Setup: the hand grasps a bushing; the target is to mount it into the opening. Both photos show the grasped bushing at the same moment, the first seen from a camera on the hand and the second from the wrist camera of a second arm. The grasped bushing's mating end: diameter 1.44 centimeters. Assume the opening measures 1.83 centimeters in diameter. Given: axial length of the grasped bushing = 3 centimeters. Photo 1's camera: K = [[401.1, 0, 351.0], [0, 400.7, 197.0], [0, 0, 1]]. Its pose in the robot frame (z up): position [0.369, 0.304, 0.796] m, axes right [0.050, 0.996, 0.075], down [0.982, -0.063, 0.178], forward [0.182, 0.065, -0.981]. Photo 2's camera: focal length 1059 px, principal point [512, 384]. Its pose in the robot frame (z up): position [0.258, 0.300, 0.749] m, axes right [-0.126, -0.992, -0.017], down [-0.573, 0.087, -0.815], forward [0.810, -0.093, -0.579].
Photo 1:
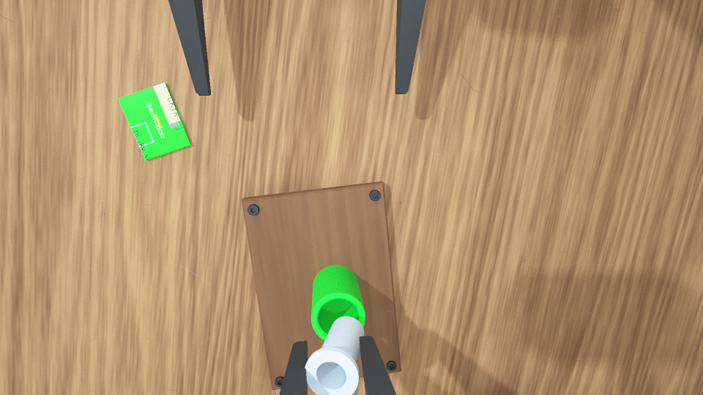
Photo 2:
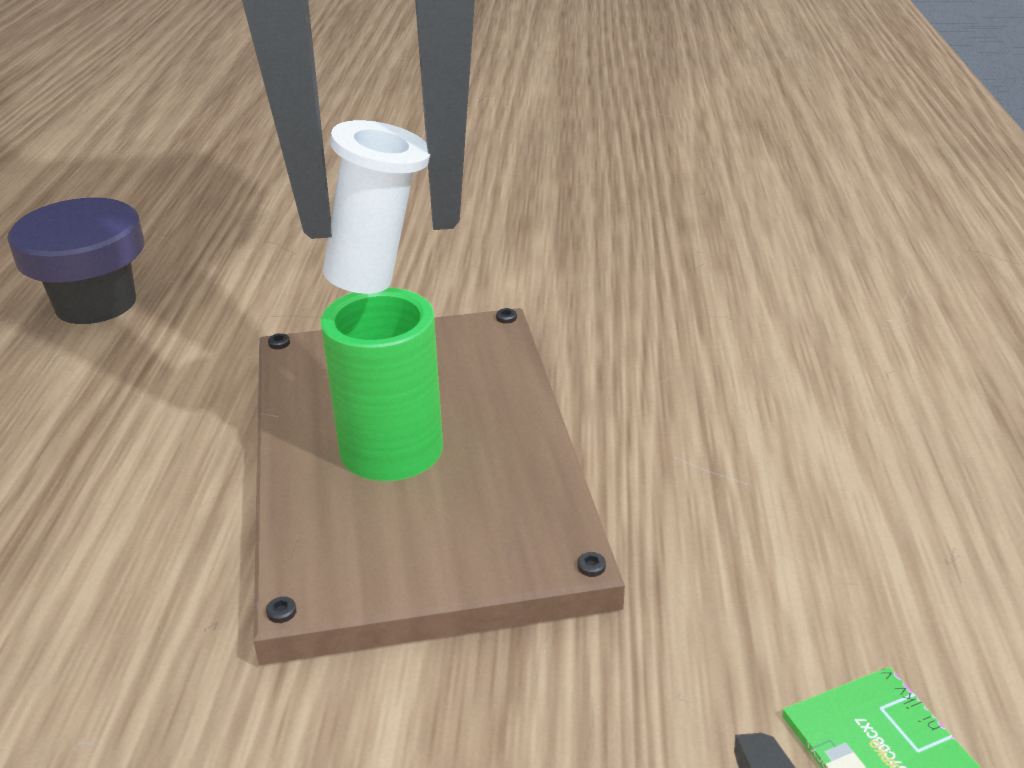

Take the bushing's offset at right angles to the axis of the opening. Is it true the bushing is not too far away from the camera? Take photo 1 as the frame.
No
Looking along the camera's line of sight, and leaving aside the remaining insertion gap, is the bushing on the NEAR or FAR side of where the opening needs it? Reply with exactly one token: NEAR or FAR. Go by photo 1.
FAR
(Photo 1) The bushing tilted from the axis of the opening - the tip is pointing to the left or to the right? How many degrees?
right, 15 degrees
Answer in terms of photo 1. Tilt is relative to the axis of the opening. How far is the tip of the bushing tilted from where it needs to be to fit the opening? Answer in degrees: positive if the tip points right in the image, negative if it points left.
+15°
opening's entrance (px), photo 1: [338, 318]
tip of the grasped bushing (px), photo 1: [347, 332]
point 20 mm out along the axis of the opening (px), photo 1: [340, 342]
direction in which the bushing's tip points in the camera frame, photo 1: [0.18, -0.18, 0.97]
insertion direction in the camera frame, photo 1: [-0.08, -0.18, 0.98]
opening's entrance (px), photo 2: [377, 314]
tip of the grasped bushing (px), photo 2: [357, 275]
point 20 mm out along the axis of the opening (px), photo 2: [368, 230]
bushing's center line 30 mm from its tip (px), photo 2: [381, 142]
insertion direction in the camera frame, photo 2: [0.02, 0.82, 0.58]
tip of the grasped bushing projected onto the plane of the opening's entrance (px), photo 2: [361, 311]
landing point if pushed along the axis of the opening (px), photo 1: [346, 321]
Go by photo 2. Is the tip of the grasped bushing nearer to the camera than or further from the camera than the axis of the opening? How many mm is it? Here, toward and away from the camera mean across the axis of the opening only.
further, 1.8 mm
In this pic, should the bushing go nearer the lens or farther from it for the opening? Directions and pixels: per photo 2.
Nearer
